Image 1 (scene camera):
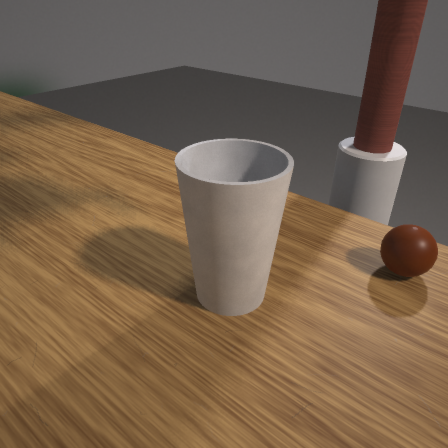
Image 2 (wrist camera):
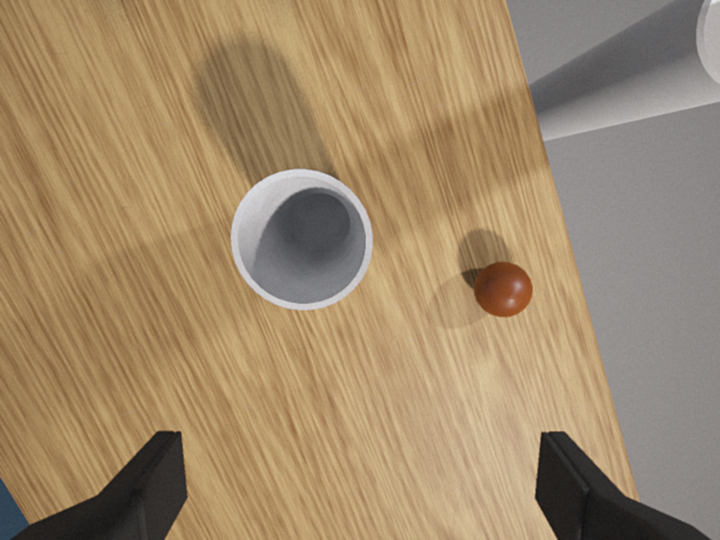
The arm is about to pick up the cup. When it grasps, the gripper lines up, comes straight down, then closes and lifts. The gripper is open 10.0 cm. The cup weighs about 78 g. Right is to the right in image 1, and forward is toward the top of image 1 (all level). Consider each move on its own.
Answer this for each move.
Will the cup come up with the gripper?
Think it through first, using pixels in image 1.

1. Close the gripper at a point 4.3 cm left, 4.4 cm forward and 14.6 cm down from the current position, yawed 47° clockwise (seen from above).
Open fingertips: (180, 171) and (314, 189)
Their height above the table: 8.9 cm
Way in: clear.
The fingers overlap it by 2.4 cm from their tips.
Width at the pads: 7.1 cm
Once gripped, the pads press on it about 20° from head-on.
Weight: about 78 g
Center of mass: (232, 234), 2.3 cm horizontally from the middle of where it's gripped
The pads can hold that.
Answer: Yes

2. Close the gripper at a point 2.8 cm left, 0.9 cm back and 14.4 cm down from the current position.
Open fingertips: (199, 236) and (333, 196)
Their height above the table: 9.1 cm
Way in: clear.
The fingers overlap it by 2.3 cm from their tips.
They meet a corner or a slope.
That's too steep for friction to hold.
Answer: No

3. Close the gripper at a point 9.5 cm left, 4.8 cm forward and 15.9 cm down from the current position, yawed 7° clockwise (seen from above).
Open fingertips: (105, 204) and (234, 182)
Their height above the table: 7.6 cm
Way in: a finger hits the cup at (239, 139).
Answer: No

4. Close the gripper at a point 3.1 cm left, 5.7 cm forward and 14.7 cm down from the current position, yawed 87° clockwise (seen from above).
Open fingertips: (223, 153) and (306, 200)
Their height above the table: 8.8 cm
Way in: clear.
The fingers overlap it by 2.5 cm from their tips.
They only catch its edge, so the first finger pushes it aside.
Answer: No

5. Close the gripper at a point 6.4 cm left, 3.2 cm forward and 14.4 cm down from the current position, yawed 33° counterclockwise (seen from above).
Open fingertips: (176, 215) and (243, 159)
Their height above the table: 9.1 cm
Way in: clear.
The fingers overlap it by 2.2 cm from their tips.
Width at the pads: 7.4 cm
Once gripped, the pads press on it about 10° from head-on.
Weight: about 78 g
Center of mass: (232, 234), 1.6 cm horizontally from the middle of where it's gripped
The pads can hold that.
Answer: Yes

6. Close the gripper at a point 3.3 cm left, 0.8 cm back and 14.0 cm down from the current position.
Open fingertips: (191, 229) and (327, 189)
Their height above the table: 9.5 cm
Way in: clear.
The fingers overlap it by 1.8 cm from their tips.
They meet a corner or a slope.
That's too steep for friction to hold.
Answer: No

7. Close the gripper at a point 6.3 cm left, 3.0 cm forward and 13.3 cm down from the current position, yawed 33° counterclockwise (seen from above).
Open fingertips: (177, 201) and (246, 147)
Their height above the table: 10.2 cm
Way in: clear.
The fingers overlap it by 1.2 cm from their tips.
Width at the pads: 7.5 cm
Once gripped, the pads press on it head-on.
Weight: about 78 g
Center of mass: (232, 234), 1.4 cm horizontally from the middle of where it's gripped
The pads can hold that.
Answer: Yes

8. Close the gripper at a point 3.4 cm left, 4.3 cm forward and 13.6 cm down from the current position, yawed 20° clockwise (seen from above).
Open fingertips: (187, 171) and (324, 163)
Their height above the table: 9.9 cm
Way in: a finger hits the cup at (185, 150).
Answer: No
